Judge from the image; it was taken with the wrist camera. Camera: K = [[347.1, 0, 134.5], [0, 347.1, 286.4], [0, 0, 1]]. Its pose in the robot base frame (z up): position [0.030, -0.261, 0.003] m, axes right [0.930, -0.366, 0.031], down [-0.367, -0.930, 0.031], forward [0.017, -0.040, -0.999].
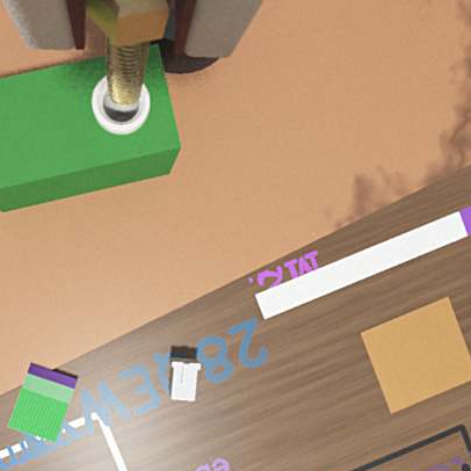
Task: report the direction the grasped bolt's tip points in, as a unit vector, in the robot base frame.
[-0.03, 0.01, -1.00]
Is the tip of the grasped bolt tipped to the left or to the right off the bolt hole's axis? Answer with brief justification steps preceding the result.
Tip at (124, 90)
30 mm back along its center line: (129, 9)
If it were straight, that would be at (124, 9)
The difference has a component of 5.4 px to the right
At about 5.04 px/mm, that's 5.4 / 5.04 = 1.1 mm
Its upper end leans asin(1.1 / 30) = 2° that way, so its tip points to the left
So: left
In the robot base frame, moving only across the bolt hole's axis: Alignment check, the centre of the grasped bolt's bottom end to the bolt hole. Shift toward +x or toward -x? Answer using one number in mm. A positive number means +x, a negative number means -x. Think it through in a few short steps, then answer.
Move to the right ≈ -1.0 mm, along [0.93, -0.36, 0.00]
Move further from the camera ≈ -1.8 mm, along [0.36, 0.93, 0.00]
x: -1.0 × 0.93 + -1.8 × 0.36 = -1.6 mm
So: -1.6
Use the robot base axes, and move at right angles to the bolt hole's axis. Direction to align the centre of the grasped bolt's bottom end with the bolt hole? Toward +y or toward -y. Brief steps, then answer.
Move to the right ≈ -1.0 mm, along [0.93, -0.36, 0.00]
Move further from the camera ≈ -1.8 mm, along [0.36, 0.93, 0.00]
y: -1.0 × -0.36 + -1.8 × 0.93 = -1.3 mm
So: -y
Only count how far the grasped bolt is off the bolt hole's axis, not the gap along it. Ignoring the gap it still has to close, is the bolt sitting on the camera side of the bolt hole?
No
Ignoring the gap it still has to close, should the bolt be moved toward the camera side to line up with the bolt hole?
Yes
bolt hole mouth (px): (121, 100)
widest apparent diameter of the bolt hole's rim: 39 px
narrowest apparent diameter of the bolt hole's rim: 37 px
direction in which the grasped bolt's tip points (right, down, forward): [-0.07, -0.03, 1.00]
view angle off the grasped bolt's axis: 28°
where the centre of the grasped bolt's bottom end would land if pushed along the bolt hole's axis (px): (124, 94)
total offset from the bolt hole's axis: 2.1 mm
